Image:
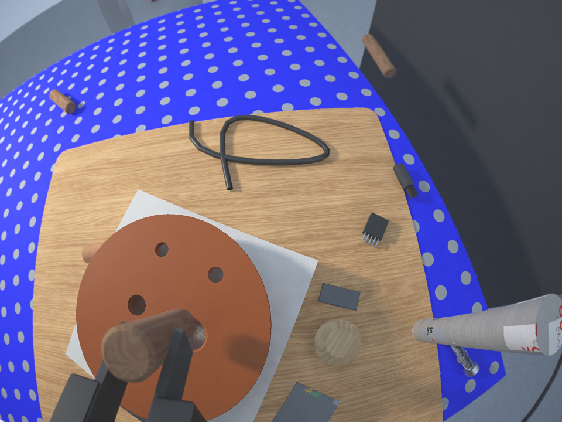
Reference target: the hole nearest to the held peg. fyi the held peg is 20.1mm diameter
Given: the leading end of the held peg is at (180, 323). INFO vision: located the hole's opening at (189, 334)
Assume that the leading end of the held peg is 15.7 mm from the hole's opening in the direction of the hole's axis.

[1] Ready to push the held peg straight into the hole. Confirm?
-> No. Swing the held peg's tail end 7° toward the top of the picture and 8° away from the viewer, pivoting on its tip. Shift the held peg 7.5 mm toward the bottom of the picture. Then push it straight in.
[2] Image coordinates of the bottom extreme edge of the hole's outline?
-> (191, 350)
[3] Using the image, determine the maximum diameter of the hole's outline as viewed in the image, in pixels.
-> 33
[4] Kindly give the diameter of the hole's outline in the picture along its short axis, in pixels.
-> 30
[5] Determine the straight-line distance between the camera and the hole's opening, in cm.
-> 19.4 cm
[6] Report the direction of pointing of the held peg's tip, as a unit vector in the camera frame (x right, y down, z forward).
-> [-0.15, 0.28, 0.95]
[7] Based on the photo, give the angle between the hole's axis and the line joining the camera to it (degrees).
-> 19
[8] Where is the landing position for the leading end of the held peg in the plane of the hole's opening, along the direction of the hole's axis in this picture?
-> (188, 323)
